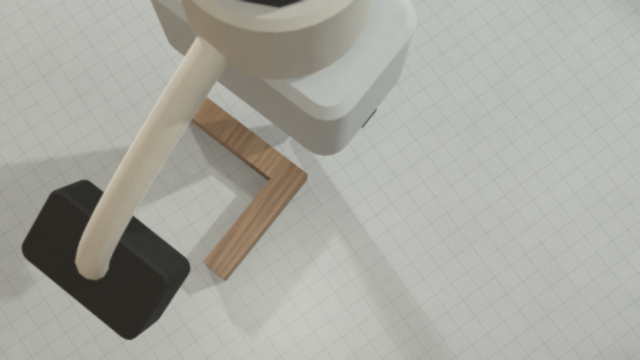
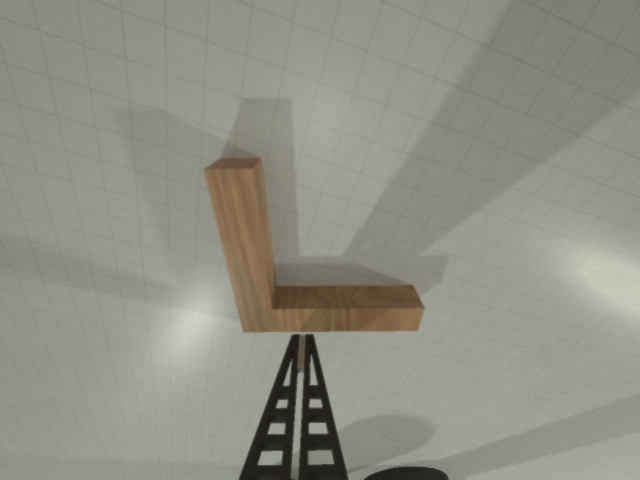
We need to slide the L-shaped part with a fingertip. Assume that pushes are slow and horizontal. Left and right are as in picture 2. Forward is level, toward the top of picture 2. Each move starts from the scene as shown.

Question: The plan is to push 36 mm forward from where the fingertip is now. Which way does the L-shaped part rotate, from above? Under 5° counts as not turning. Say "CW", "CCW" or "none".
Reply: none

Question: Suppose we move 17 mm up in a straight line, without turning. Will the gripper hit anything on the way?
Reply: No

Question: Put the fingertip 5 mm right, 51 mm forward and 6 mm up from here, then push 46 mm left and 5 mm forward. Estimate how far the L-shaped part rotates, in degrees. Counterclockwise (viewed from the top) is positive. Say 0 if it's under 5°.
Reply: 15
